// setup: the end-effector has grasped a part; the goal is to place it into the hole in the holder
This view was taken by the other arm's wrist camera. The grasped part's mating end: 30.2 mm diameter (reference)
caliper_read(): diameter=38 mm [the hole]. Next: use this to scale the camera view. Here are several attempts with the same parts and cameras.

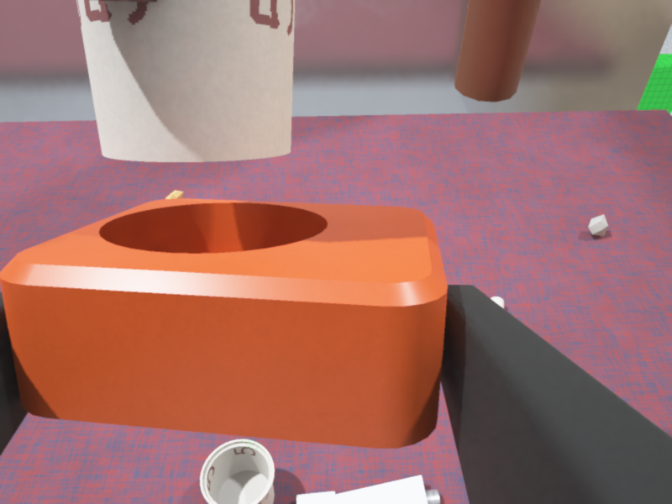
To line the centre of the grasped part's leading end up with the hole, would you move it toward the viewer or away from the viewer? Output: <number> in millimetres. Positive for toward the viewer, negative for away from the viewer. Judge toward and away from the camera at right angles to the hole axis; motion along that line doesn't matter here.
1.0
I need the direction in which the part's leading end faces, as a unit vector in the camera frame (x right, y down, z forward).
[-0.01, 0.96, 0.28]

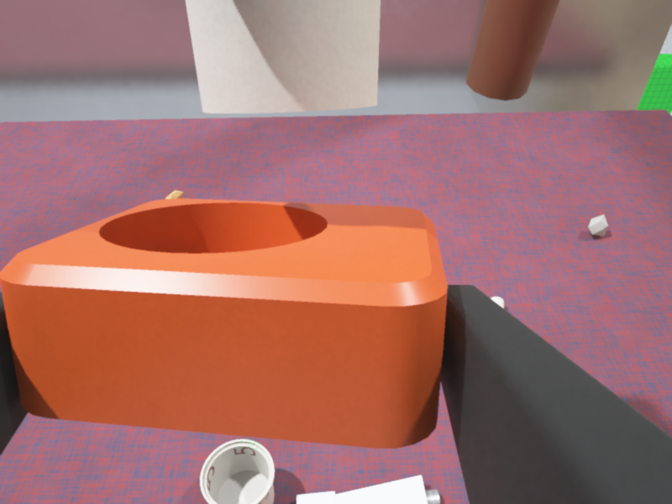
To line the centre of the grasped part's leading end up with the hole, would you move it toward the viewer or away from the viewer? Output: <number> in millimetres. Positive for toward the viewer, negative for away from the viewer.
5.0
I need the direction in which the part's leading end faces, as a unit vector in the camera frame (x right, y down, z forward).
[0.04, 0.95, 0.31]

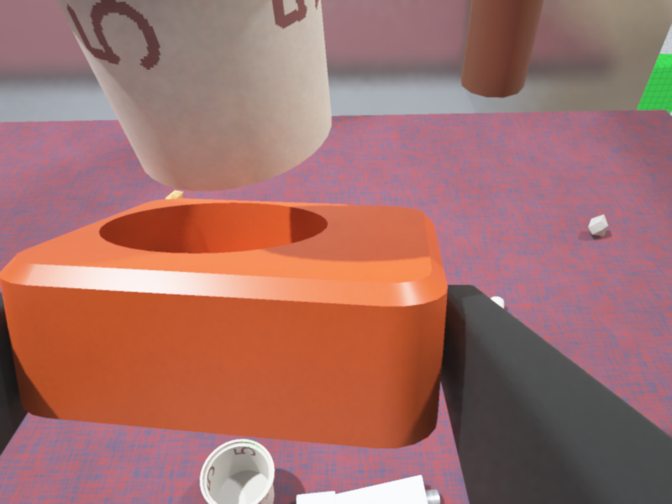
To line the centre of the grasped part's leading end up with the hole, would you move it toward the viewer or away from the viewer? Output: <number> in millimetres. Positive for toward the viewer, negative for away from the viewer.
-5.5
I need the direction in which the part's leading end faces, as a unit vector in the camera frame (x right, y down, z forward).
[0.12, 0.72, 0.69]

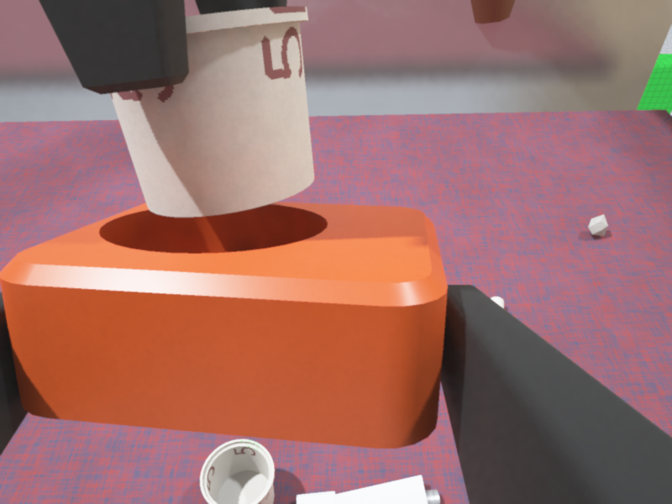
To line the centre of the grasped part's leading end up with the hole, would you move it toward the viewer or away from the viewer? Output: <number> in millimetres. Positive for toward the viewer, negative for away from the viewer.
6.3
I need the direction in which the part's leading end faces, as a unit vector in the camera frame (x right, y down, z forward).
[0.12, 0.92, 0.38]

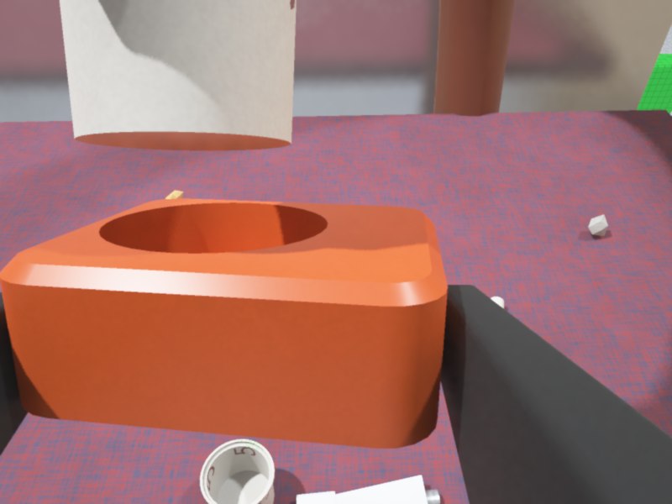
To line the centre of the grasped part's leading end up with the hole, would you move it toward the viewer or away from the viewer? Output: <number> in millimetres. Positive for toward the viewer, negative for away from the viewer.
-9.2
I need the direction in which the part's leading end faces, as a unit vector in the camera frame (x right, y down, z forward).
[0.00, 0.99, 0.11]

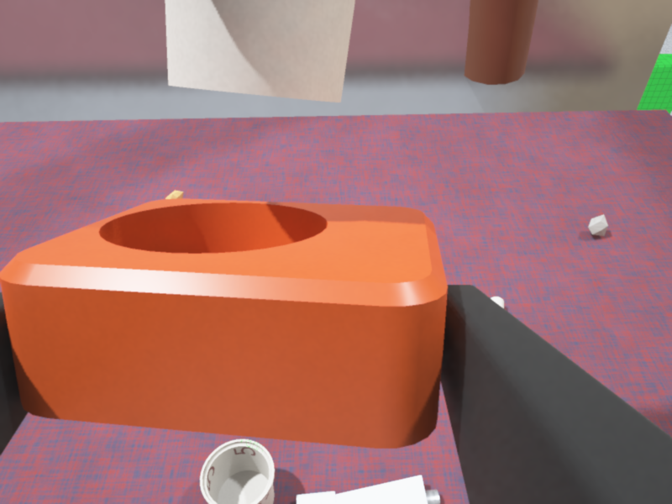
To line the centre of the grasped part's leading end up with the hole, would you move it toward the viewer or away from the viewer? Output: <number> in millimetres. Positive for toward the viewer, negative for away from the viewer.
8.1
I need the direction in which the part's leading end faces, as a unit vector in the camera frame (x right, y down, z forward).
[-0.10, 0.96, 0.28]
